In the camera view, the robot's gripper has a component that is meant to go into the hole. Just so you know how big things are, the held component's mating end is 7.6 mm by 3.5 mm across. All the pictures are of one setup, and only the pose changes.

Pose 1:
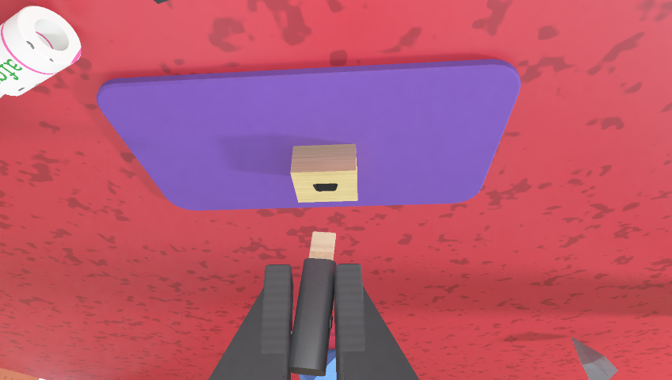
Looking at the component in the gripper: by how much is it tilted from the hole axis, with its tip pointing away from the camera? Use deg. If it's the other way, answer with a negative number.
-1
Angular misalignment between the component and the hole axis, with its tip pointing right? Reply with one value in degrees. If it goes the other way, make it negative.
5
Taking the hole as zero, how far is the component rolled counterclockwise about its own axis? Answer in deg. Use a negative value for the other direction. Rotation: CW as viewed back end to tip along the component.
0
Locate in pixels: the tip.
(324, 234)
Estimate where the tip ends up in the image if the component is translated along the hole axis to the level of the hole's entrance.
(326, 191)

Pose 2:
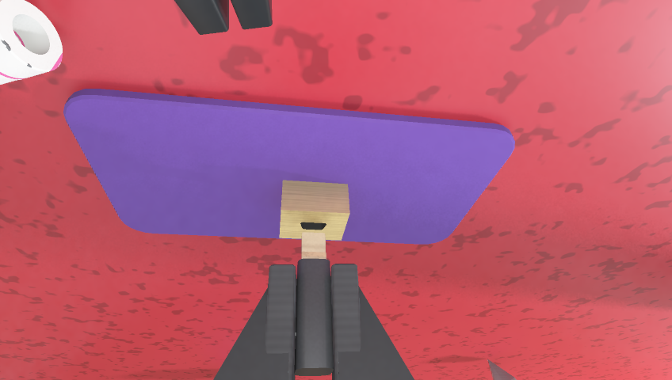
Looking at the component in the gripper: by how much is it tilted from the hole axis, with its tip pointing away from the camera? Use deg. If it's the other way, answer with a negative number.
0
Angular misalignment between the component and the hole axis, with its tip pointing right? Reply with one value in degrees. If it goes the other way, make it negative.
0
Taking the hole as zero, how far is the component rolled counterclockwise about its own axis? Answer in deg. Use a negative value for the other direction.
0
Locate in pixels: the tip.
(313, 235)
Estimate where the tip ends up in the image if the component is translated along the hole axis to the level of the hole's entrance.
(313, 225)

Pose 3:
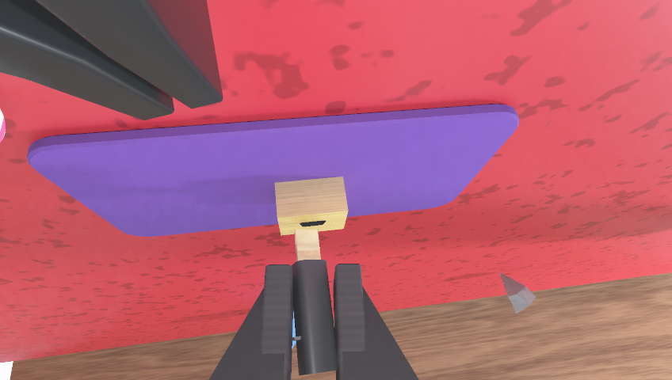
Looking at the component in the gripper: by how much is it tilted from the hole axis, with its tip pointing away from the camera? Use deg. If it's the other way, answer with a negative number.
2
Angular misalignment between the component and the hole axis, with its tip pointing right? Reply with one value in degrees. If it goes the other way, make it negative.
0
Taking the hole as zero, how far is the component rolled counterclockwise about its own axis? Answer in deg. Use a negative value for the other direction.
-21
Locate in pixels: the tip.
(304, 231)
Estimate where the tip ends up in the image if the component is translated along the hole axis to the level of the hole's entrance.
(304, 223)

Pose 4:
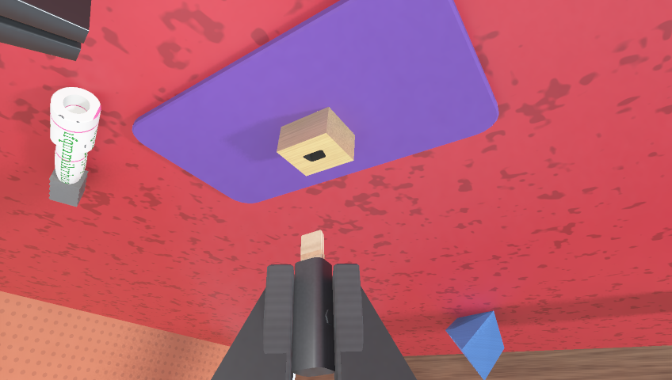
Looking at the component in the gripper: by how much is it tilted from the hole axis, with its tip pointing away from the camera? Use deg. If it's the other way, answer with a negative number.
5
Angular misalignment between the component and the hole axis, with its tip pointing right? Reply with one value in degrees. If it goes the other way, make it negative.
-5
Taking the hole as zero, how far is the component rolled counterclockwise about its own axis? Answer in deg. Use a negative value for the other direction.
-5
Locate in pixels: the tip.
(313, 234)
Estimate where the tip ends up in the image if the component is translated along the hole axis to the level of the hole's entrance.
(321, 160)

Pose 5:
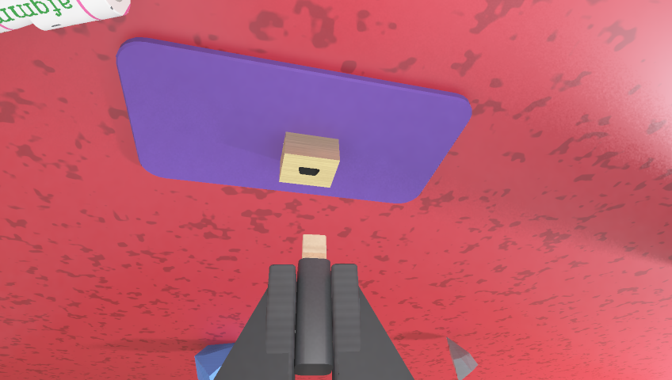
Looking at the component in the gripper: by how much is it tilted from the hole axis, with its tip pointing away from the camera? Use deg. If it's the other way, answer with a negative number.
4
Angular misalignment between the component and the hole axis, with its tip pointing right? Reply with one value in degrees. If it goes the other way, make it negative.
1
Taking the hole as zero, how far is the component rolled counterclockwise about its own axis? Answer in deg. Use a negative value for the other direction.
6
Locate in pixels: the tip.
(314, 237)
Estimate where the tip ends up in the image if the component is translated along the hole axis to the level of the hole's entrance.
(313, 156)

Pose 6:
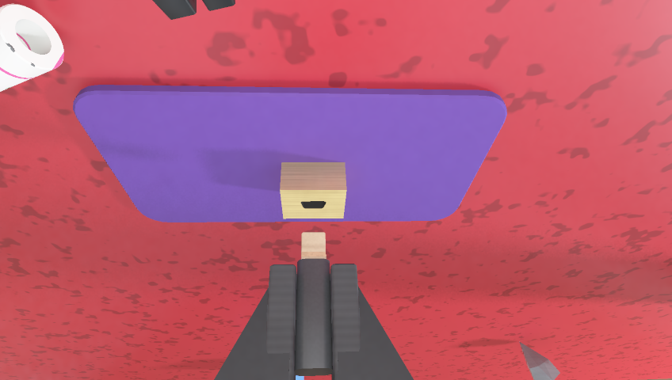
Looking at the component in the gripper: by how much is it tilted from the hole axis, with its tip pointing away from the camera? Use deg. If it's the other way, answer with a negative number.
0
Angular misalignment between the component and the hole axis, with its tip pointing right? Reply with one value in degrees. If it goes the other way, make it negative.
0
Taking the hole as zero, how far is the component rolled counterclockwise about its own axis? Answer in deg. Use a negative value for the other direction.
0
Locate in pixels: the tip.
(313, 234)
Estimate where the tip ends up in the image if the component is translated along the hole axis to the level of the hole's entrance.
(313, 204)

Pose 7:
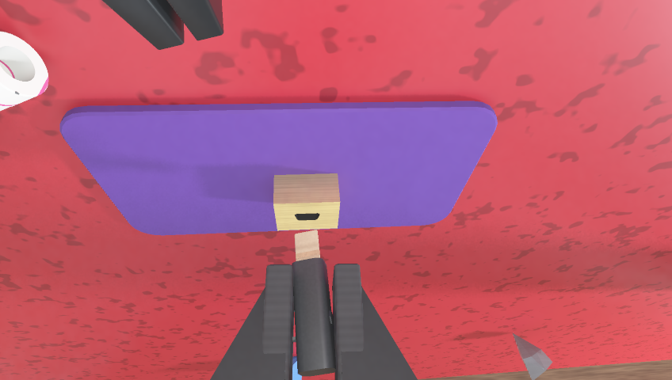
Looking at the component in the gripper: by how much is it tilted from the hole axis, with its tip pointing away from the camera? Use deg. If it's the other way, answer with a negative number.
-1
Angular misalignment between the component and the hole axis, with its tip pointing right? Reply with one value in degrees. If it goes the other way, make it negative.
-3
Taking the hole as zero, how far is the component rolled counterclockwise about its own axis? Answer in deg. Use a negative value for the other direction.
14
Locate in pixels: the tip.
(306, 234)
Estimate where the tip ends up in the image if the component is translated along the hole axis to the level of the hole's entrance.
(306, 211)

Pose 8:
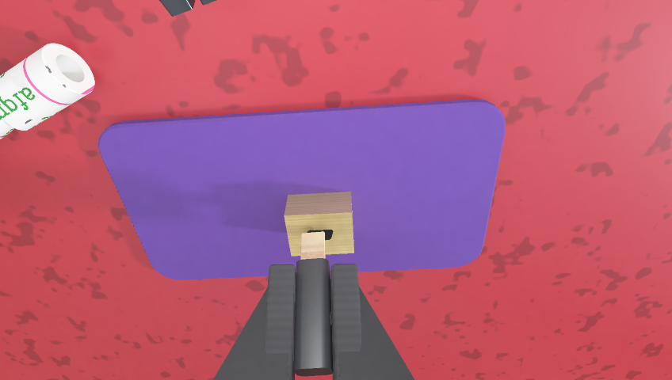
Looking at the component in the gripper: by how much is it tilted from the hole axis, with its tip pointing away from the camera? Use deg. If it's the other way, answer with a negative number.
-20
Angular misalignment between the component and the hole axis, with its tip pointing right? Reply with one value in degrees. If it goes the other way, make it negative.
-4
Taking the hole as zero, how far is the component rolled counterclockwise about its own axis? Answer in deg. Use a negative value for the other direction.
2
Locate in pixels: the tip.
(313, 234)
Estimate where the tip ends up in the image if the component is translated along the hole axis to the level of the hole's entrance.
(313, 232)
